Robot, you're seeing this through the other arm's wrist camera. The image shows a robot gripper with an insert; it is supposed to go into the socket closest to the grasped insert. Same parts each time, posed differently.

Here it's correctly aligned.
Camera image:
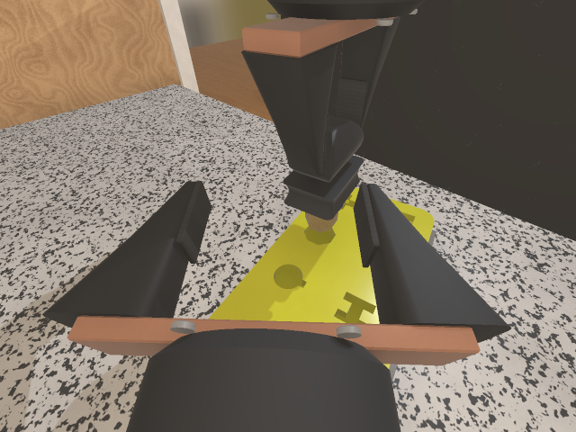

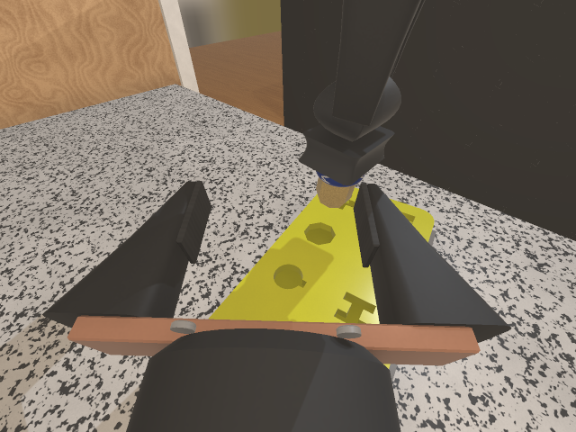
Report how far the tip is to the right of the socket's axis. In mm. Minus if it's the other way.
+5.2

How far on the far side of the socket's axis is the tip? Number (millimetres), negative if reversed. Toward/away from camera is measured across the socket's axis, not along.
-2.2

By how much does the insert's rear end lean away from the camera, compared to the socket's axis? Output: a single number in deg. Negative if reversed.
+3
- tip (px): [331, 199]
